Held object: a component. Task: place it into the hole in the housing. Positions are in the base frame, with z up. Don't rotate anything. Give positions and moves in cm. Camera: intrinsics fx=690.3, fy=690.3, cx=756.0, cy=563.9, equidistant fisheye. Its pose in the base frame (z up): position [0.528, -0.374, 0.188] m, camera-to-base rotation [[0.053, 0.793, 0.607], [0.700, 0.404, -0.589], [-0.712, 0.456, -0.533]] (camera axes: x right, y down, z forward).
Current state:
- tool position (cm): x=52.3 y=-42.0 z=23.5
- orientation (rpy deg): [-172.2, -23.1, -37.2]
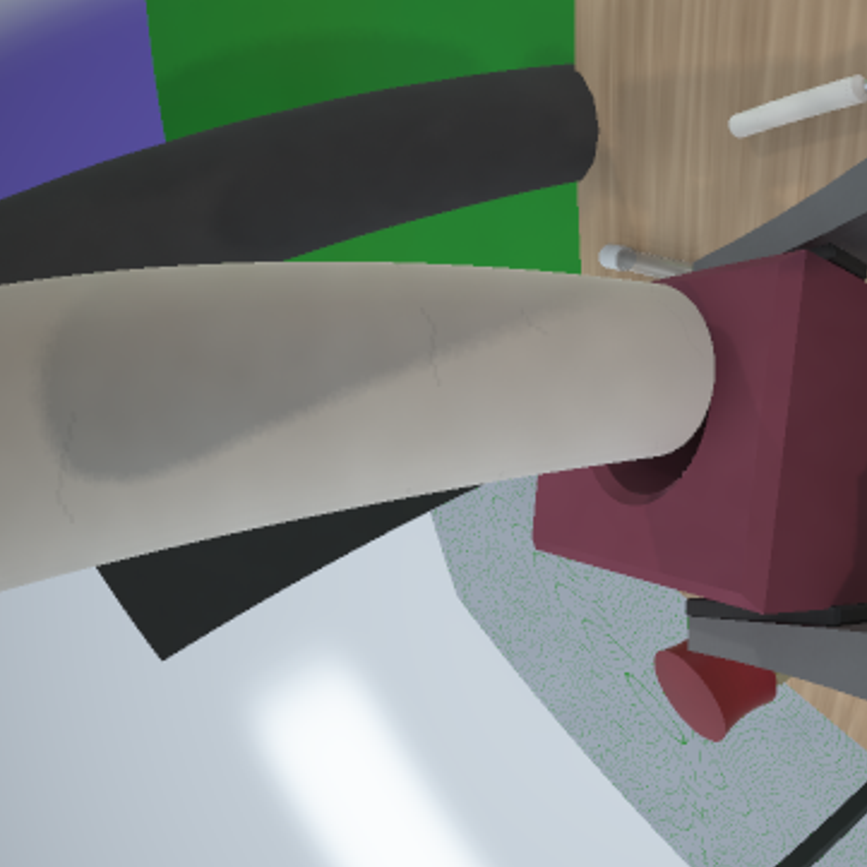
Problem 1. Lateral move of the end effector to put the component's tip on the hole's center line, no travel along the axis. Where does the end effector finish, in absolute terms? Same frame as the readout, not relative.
x=52.7 y=-42.4 z=23.7
